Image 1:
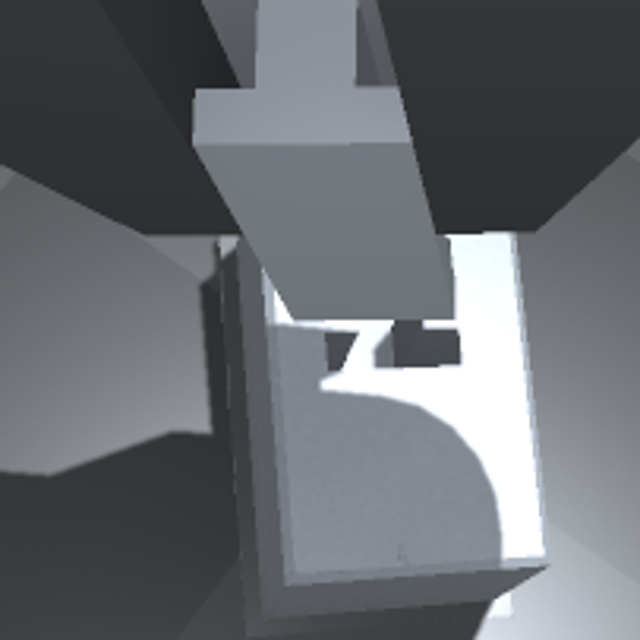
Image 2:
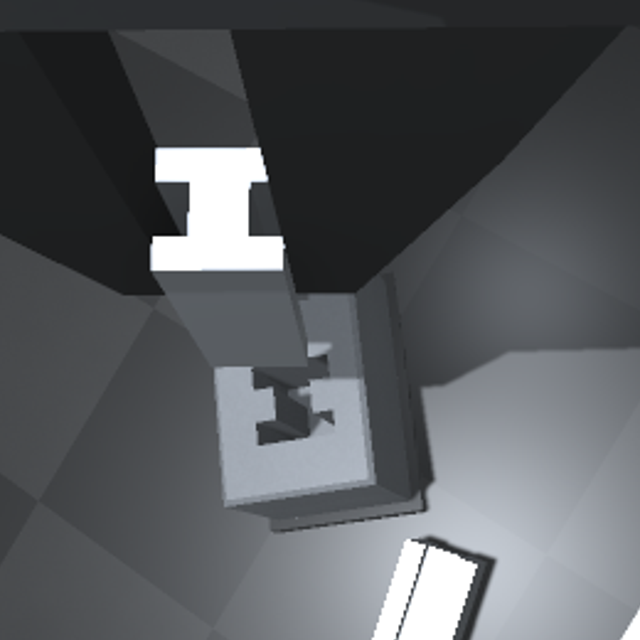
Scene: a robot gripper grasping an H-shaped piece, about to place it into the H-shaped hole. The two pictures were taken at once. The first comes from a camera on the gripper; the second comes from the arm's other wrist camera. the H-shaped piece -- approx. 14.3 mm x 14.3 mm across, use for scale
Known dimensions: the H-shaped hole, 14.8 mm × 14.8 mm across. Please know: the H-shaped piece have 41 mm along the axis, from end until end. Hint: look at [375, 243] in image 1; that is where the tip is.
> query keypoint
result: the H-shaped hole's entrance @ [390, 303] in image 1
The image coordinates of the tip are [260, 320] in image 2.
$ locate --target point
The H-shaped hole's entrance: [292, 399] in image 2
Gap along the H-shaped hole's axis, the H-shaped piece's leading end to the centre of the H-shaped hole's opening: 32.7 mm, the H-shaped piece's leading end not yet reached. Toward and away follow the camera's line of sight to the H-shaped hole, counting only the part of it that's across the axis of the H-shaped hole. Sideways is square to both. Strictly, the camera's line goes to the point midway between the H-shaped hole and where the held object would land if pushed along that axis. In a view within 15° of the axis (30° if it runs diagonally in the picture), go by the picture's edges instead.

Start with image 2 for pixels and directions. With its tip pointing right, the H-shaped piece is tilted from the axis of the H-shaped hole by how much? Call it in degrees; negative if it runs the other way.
-15

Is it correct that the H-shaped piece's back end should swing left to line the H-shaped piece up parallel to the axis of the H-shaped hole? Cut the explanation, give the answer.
Yes

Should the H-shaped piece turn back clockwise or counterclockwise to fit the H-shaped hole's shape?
counterclockwise

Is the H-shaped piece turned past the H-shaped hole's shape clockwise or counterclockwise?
clockwise

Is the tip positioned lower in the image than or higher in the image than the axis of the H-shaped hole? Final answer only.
Higher

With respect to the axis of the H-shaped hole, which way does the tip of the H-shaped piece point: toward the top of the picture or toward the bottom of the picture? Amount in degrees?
Down, 1 deg
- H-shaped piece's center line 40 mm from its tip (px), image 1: [308, 45]
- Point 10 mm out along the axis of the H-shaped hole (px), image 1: [404, 274]
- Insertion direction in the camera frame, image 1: [-0.25, 0.24, 0.94]
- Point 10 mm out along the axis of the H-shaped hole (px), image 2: [273, 388]
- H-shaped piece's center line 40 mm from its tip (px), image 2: [219, 210]
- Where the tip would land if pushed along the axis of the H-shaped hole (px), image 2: [325, 370]
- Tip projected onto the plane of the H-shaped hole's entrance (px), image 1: [331, 344]
